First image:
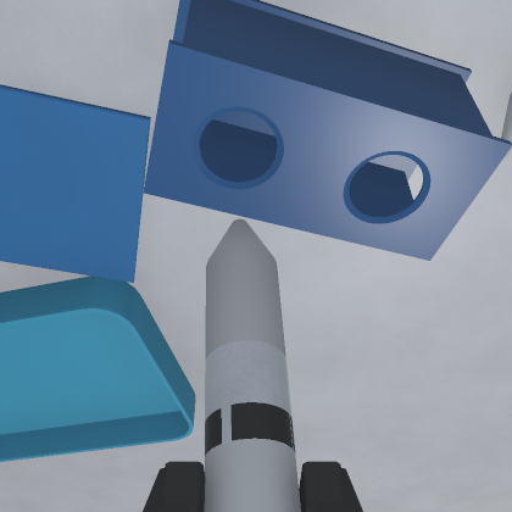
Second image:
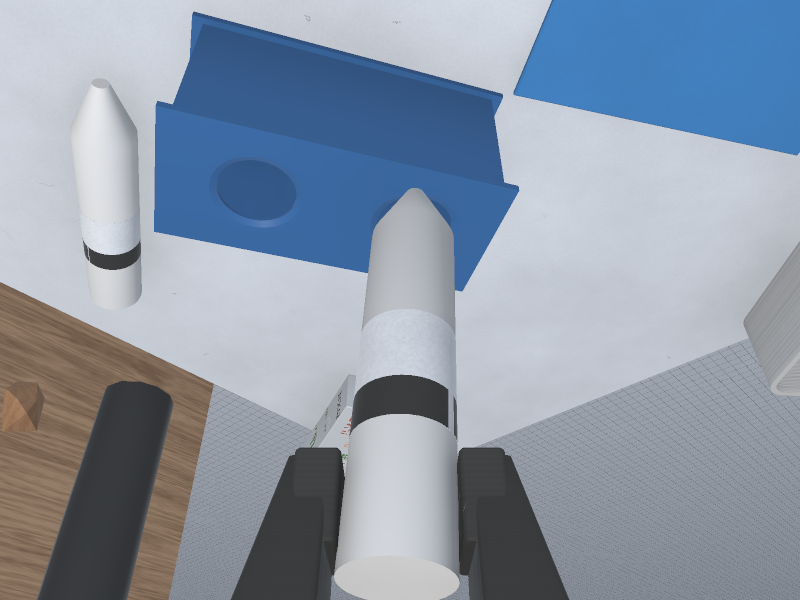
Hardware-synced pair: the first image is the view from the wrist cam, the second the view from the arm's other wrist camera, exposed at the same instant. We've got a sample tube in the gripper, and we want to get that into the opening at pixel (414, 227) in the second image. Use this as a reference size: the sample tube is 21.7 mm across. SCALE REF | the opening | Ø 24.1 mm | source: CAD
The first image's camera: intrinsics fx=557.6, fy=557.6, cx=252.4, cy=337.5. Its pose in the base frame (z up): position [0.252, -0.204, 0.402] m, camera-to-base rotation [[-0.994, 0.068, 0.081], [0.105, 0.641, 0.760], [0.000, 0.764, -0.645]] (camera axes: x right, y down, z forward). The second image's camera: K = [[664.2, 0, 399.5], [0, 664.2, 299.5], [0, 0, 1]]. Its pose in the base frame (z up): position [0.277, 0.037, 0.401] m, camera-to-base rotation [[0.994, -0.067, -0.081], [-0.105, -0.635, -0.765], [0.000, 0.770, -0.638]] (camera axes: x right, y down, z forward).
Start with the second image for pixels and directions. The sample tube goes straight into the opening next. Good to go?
No. Tilt the sample tube's back end 2° right and 4° away from the camera, pivoting on its tip. Shift the sample tube 21.5 mm away from the camera. Then push it straight in.
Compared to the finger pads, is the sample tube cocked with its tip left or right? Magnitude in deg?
3° right
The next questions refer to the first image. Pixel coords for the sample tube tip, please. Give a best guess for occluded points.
(239, 225)
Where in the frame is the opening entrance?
(238, 150)
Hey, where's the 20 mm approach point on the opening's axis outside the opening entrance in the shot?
(237, 189)
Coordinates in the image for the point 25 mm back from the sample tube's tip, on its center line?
(242, 282)
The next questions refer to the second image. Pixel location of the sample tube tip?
(415, 195)
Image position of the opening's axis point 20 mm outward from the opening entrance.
(414, 274)
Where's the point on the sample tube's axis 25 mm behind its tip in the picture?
(412, 254)
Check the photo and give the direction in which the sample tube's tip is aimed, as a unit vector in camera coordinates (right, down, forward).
[0.05, -0.72, 0.69]
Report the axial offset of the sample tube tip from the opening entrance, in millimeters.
9.0
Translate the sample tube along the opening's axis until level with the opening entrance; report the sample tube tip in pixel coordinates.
(414, 174)
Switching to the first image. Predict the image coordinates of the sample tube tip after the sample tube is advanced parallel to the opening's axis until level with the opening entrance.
(240, 208)
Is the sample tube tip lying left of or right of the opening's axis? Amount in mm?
1.1 mm right
